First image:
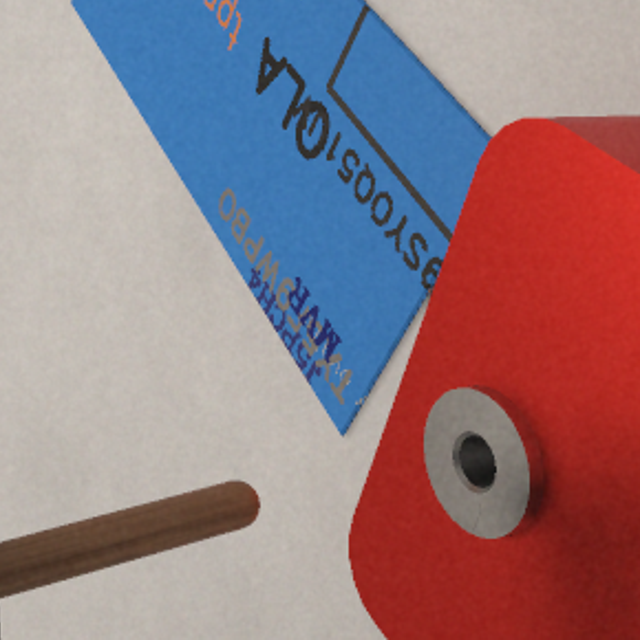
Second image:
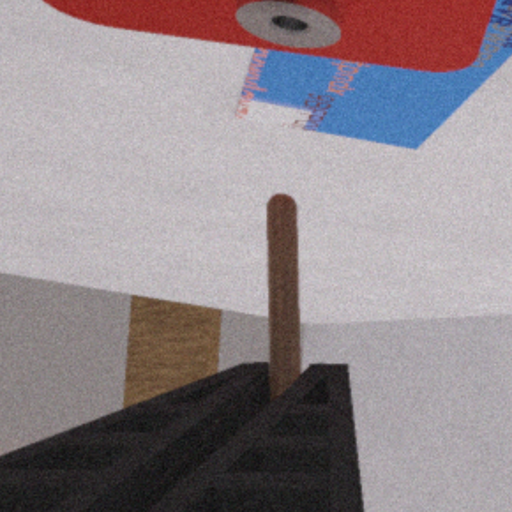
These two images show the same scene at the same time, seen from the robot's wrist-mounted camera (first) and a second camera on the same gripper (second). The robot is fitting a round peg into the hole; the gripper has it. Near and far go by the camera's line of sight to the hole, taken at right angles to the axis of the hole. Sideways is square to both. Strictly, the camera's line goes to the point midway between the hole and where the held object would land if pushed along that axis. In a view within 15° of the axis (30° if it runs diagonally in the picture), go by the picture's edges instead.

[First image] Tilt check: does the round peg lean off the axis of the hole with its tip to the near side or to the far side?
Near side

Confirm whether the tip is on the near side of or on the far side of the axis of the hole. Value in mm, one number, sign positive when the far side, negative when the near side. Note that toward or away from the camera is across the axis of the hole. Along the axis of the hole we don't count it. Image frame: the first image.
0.8

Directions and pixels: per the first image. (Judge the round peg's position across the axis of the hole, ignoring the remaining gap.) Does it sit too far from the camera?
Yes.

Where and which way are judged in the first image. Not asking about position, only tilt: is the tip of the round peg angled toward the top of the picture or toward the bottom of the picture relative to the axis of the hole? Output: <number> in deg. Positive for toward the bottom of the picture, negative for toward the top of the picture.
-4

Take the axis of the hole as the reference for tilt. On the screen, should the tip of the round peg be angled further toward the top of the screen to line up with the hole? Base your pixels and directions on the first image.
No
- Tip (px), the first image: (255, 499)
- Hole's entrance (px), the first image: (473, 462)
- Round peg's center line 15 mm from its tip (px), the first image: (111, 539)
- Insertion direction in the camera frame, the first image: [0.88, -0.01, 0.48]
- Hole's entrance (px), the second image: (289, 25)
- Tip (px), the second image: (281, 193)
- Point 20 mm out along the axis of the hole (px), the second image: (281, 152)
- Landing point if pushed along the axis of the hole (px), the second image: (291, 29)
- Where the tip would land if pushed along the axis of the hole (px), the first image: (467, 457)
